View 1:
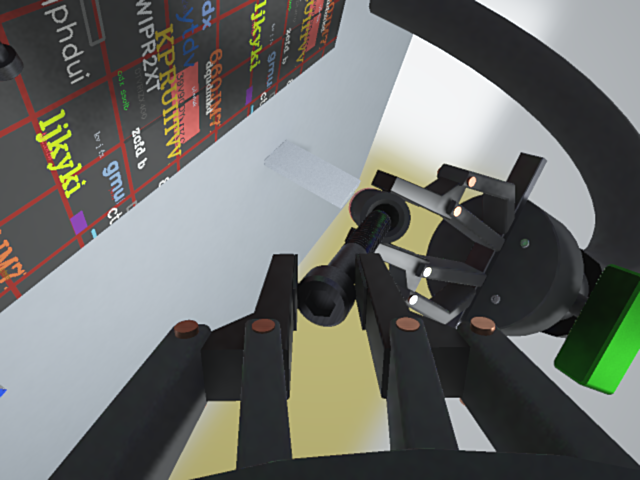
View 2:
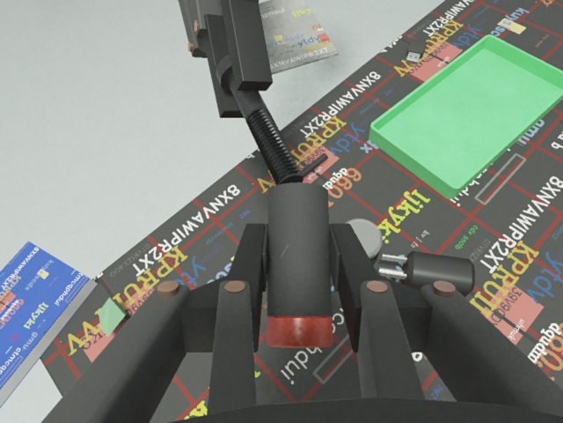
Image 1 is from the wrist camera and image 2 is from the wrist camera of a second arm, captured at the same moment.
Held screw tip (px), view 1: (378, 221)
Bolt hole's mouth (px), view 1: (385, 218)
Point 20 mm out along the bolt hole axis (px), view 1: (395, 224)
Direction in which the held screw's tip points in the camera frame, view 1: [0.36, -0.38, 0.86]
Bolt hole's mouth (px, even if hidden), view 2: (297, 192)
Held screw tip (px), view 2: (291, 183)
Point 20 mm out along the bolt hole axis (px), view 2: (297, 136)
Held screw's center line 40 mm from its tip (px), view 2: (251, 104)
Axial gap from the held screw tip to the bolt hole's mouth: 3.7 mm
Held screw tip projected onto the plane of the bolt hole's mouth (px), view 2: (291, 194)
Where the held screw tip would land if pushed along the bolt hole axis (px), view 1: (377, 220)
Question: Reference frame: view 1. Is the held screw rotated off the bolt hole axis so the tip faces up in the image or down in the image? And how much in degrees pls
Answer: Up, 14°
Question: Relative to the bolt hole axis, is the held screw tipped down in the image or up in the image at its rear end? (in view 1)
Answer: Down
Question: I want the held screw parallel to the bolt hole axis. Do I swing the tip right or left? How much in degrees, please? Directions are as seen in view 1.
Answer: Left, 22°
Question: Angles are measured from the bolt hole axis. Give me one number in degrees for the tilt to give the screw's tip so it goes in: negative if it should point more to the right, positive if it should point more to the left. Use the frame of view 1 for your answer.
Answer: +22°
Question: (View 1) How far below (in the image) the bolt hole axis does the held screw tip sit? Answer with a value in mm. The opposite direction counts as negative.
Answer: 0.9
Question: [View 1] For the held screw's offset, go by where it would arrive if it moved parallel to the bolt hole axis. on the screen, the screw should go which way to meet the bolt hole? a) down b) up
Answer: b
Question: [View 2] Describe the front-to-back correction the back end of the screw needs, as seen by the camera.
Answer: Leaning toward the camera
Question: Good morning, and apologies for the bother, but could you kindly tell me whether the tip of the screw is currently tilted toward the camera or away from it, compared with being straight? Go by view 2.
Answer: Toward
